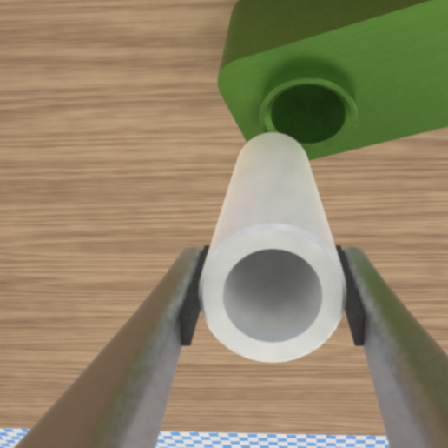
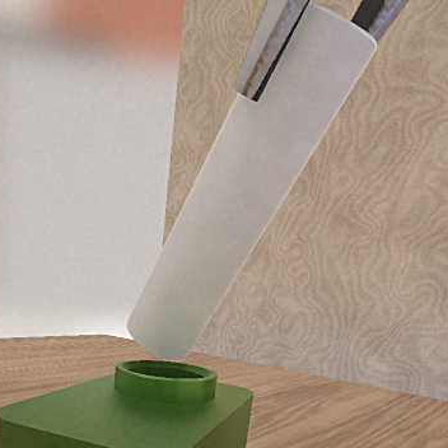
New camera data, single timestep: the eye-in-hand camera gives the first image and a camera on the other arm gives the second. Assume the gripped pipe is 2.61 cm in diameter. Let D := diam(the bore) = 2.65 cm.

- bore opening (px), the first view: [308, 119]
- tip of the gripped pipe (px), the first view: [272, 168]
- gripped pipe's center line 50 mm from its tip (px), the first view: [272, 210]
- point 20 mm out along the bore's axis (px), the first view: [308, 158]
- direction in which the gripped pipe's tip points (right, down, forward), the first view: [0.00, -0.16, 0.99]
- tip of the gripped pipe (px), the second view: [158, 336]
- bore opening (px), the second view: [166, 368]
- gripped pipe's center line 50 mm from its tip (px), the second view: [227, 211]
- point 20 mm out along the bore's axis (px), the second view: [172, 308]
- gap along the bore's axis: 8.4 mm
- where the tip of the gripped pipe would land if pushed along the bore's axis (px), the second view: [156, 358]
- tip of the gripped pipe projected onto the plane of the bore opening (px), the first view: [273, 152]

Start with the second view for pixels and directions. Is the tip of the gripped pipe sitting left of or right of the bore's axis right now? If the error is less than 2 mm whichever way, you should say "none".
left

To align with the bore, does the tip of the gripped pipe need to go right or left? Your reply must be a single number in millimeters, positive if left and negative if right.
-3.8

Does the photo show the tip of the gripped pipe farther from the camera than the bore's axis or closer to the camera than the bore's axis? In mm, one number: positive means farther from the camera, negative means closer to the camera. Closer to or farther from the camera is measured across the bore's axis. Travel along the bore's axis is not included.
20.0

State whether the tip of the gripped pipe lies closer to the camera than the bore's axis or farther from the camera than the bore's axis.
farther

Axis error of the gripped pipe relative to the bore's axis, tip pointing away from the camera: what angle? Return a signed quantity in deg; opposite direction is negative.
24.2

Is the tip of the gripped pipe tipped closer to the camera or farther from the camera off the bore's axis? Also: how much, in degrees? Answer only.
farther, 24.2°

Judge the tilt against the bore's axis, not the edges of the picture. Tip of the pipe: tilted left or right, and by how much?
Left by 20.9°

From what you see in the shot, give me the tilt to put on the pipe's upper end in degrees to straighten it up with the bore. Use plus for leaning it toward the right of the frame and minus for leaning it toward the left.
-20.9°

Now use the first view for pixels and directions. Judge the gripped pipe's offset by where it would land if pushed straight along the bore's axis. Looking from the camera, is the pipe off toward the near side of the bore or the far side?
Far side

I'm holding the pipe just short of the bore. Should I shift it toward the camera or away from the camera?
I should shift it toward the camera.

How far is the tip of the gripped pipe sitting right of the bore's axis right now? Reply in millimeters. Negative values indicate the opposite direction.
-12.1
